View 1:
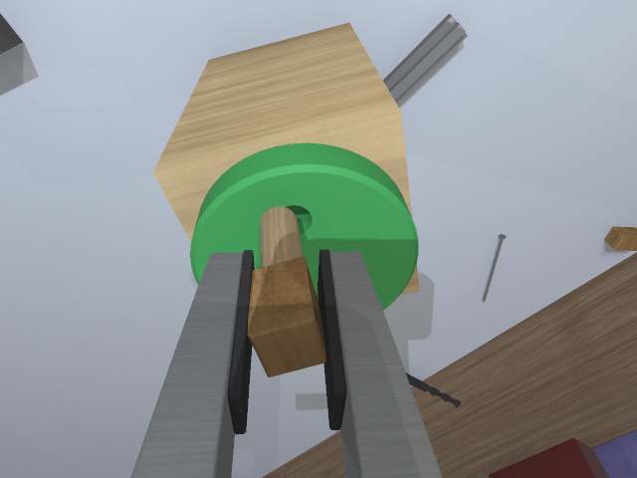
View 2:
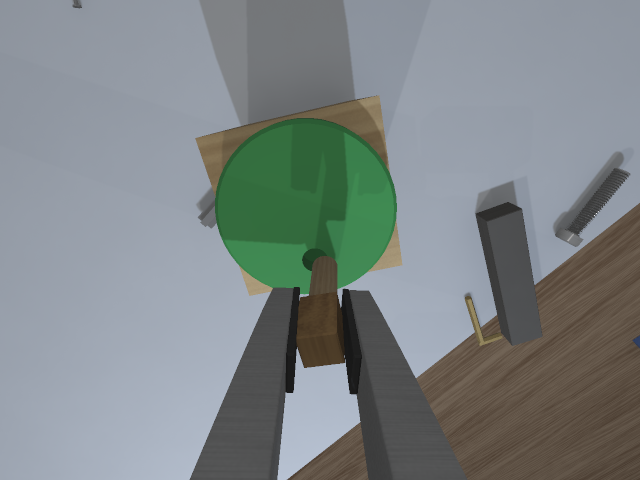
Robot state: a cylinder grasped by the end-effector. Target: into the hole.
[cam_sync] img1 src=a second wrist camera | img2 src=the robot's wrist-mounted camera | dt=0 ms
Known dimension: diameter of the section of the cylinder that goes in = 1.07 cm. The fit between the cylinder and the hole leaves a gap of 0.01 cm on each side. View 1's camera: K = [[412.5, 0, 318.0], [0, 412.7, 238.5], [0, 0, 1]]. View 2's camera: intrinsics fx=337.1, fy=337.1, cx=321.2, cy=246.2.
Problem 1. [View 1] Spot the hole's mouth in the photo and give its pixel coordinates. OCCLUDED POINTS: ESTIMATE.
[293, 220]

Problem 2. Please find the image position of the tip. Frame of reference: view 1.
[278, 222]

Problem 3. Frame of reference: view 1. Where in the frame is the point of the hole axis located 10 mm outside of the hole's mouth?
[294, 241]

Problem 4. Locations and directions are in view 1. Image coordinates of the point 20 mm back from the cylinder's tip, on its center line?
[282, 263]

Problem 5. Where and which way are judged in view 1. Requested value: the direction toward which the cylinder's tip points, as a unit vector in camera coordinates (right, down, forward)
[-0.13, -0.54, 0.83]

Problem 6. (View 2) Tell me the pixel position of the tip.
[325, 266]

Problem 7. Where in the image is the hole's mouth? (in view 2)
[314, 260]

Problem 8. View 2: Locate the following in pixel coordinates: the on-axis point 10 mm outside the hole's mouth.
[315, 270]

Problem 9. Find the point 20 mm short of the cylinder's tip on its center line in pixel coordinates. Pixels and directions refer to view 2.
[323, 295]

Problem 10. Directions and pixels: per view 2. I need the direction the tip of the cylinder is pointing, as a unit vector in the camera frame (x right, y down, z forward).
[0.04, -0.47, 0.88]

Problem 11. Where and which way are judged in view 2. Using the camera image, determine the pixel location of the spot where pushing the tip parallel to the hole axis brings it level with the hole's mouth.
[324, 263]

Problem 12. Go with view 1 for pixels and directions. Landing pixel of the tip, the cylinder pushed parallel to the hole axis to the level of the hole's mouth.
[278, 216]

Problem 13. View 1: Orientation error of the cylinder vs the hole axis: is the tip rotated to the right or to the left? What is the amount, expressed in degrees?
3° left

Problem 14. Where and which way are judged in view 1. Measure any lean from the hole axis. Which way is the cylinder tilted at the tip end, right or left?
Left

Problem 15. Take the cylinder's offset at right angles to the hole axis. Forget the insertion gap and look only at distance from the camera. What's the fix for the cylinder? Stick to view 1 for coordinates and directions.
Move it away from the camera.

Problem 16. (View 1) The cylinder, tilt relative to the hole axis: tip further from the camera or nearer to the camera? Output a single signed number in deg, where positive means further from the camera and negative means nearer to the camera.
6

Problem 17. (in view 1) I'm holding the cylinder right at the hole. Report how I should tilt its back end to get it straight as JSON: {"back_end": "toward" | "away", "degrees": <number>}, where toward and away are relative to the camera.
{"back_end": "away", "degrees": 6}

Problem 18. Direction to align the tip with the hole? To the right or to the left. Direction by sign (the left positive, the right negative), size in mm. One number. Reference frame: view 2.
4

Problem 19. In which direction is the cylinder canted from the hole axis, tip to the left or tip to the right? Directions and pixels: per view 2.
right
